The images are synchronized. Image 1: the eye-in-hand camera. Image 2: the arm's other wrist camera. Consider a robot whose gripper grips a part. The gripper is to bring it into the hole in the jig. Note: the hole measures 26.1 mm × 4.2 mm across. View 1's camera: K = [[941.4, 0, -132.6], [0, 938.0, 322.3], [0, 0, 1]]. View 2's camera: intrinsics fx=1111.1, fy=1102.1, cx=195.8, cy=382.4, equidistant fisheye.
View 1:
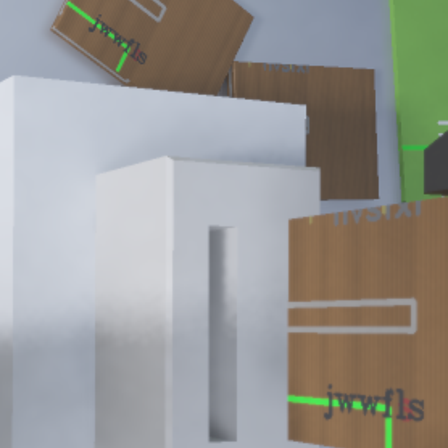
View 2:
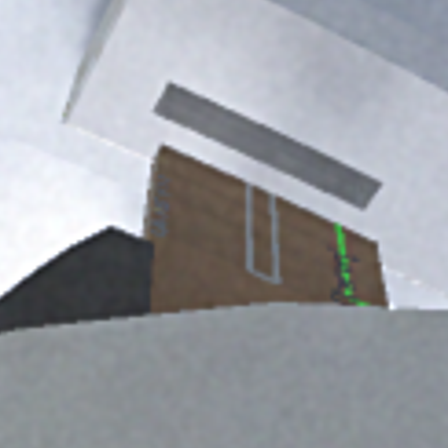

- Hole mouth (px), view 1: (223, 334)
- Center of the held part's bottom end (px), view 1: (294, 329)
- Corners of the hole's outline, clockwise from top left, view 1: (209, 225), (237, 226), (236, 441), (208, 442)
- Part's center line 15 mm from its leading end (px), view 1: (414, 330)
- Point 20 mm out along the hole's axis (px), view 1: (359, 335)
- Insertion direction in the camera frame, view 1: [-0.33, 0.00, 0.94]
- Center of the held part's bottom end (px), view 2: (267, 200)
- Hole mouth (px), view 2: (270, 147)
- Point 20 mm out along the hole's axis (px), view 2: (276, 246)
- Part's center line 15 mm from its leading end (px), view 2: (271, 286)
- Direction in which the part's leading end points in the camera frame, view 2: [0.03, -0.64, 0.77]
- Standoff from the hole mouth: 11.6 mm
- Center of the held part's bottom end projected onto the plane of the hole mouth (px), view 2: (264, 146)
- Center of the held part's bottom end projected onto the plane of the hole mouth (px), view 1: (221, 329)
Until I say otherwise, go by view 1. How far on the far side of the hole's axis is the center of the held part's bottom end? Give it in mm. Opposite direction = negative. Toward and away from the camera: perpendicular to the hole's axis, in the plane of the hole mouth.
-0.2
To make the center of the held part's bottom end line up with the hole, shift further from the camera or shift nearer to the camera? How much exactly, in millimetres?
Further, 0.2 mm
